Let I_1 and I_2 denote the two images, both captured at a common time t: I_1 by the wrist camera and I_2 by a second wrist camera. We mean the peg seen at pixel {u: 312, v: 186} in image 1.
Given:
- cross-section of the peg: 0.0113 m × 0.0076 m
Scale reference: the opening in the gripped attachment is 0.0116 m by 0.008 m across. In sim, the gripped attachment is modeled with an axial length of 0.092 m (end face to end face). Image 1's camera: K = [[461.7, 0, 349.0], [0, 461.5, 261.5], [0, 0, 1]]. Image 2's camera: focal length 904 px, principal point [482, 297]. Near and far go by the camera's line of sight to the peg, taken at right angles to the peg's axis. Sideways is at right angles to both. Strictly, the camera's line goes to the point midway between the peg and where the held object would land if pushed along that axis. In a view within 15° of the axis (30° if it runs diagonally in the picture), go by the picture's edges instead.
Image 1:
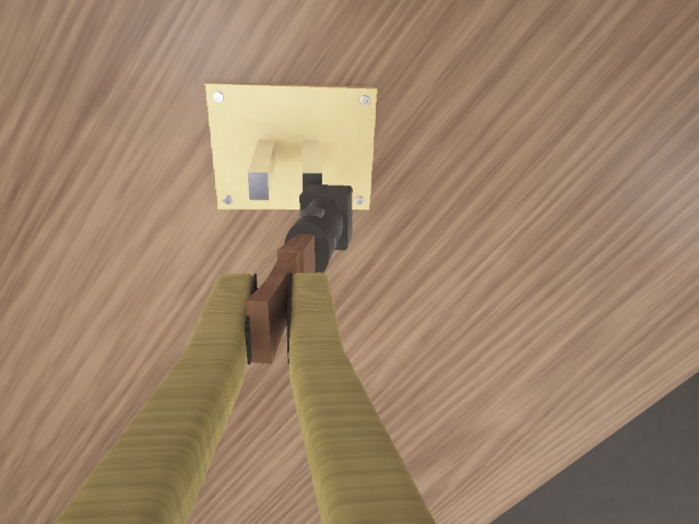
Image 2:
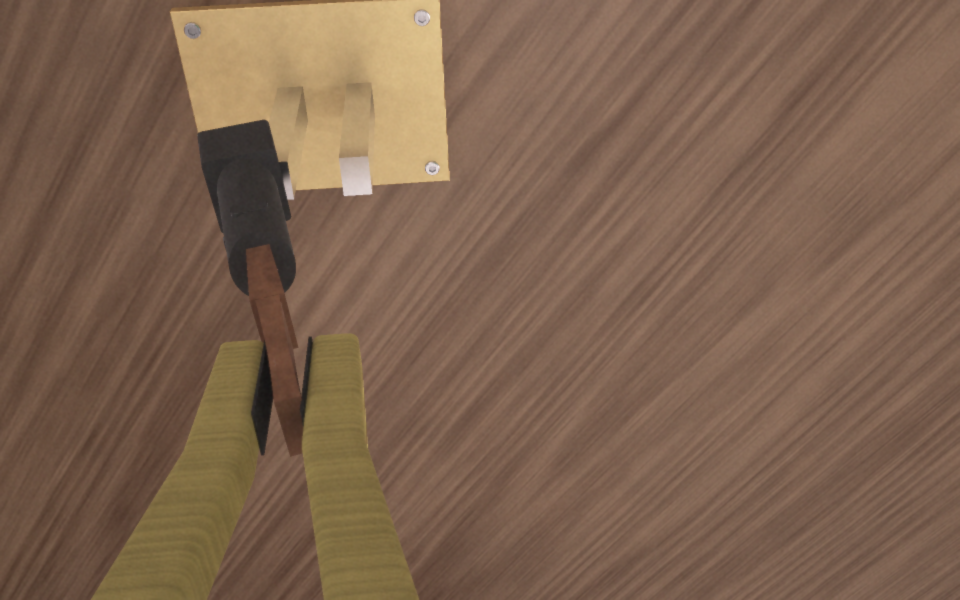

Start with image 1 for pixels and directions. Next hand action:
Tilt the gripped attachment's back end 12° to the right and 7° away from the viewer, pivoting on its leading end. Twist it 2° clockwise, as seen from its back end. Move the gripped attachment 6.0 mm to the left and 9.2 mm toward the viewer. Then guide it straight on.
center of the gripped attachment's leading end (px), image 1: [330, 211]
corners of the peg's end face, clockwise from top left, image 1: [302, 172], [322, 172], [322, 200], [302, 200]
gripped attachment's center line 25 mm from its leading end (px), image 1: [318, 231]
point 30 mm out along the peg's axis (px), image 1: [314, 217]
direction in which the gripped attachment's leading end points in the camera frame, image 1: [0.13, -0.38, 0.92]
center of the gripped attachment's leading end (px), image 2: [241, 161]
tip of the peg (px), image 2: [276, 181]
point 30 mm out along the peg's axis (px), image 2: [263, 241]
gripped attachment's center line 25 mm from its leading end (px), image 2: [252, 216]
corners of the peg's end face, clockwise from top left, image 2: [258, 163], [287, 161], [294, 199], [265, 201]
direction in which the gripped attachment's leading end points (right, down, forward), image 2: [-0.30, -0.63, 0.72]
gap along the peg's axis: 4.2 mm
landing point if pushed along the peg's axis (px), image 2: [243, 153]
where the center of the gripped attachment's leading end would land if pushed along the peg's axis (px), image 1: [329, 207]
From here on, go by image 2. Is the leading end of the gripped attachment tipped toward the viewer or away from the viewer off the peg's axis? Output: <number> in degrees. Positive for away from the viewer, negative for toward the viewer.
-1
